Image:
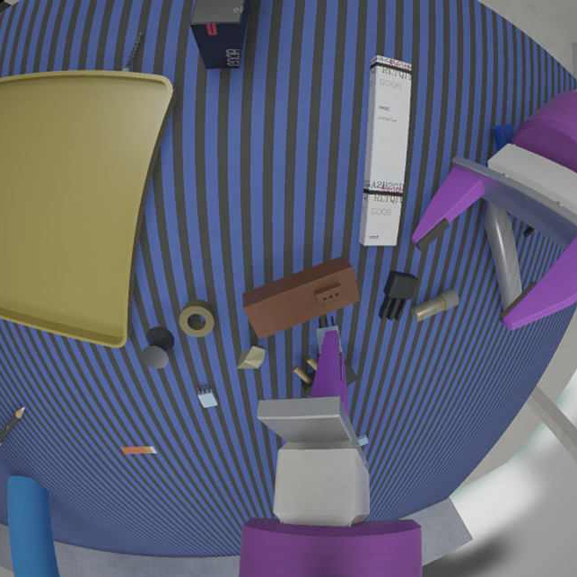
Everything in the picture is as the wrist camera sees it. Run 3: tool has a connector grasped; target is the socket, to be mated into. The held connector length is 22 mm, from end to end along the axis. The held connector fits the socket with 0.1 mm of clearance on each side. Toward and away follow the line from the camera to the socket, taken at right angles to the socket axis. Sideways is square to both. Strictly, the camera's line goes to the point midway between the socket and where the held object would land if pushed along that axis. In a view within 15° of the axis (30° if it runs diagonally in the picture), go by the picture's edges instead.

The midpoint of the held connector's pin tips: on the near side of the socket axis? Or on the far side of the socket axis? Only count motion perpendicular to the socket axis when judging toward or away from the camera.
far side
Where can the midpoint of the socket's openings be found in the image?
(330, 296)
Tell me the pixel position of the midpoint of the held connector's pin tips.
(325, 317)
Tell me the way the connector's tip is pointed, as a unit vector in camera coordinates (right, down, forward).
[-0.11, -0.82, 0.57]
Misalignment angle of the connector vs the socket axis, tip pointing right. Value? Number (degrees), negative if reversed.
17
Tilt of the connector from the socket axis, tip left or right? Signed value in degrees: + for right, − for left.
17
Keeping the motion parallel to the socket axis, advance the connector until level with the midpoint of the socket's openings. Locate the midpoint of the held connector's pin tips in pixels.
(324, 314)
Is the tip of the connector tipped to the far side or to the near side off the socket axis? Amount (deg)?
near side, 17°
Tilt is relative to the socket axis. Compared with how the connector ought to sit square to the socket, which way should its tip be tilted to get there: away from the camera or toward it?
Away from the camera
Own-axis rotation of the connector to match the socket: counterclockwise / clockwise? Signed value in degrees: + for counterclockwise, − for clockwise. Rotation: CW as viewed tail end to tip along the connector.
3
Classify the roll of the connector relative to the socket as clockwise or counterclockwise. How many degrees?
clockwise, 3°
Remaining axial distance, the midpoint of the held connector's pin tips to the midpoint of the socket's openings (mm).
3.3 mm
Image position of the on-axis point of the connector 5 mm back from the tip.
(326, 325)
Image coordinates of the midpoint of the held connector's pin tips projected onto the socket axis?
(332, 299)
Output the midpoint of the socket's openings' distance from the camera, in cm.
15.4 cm
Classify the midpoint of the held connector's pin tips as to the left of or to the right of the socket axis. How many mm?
left, 8.4 mm
